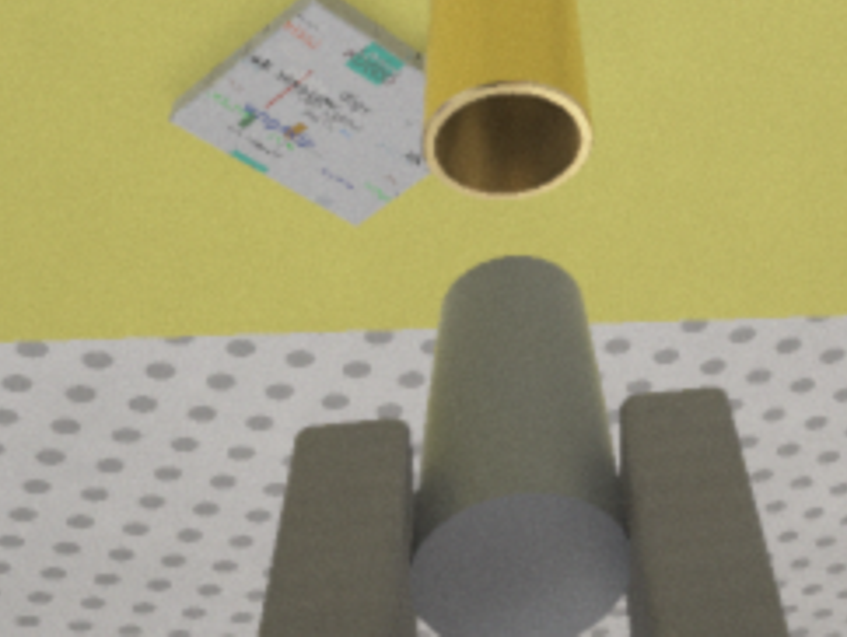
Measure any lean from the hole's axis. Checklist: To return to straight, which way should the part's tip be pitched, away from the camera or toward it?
The tip should be pitched 12° toward the camera.

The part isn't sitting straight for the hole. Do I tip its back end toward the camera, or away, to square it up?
Away

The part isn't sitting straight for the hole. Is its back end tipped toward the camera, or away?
Toward

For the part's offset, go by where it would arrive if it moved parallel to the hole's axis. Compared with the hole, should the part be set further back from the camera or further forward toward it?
Further forward

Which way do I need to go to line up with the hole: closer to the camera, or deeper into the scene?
Closer to the camera.
